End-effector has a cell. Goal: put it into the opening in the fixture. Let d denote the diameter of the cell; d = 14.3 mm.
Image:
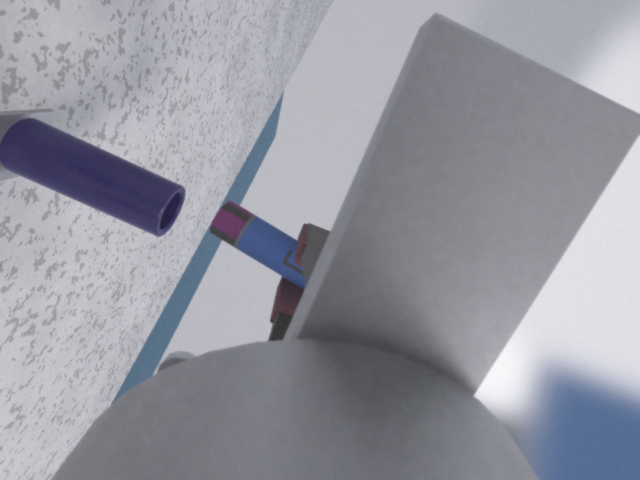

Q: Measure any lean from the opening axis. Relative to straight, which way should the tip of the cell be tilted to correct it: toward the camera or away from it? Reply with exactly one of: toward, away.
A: toward
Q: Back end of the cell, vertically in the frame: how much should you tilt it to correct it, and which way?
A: 7°, up
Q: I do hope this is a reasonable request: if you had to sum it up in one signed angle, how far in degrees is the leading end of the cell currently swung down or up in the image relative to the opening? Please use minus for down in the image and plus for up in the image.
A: +7°
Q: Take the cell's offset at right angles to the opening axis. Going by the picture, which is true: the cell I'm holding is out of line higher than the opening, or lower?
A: higher
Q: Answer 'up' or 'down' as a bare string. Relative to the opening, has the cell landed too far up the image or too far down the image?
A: up
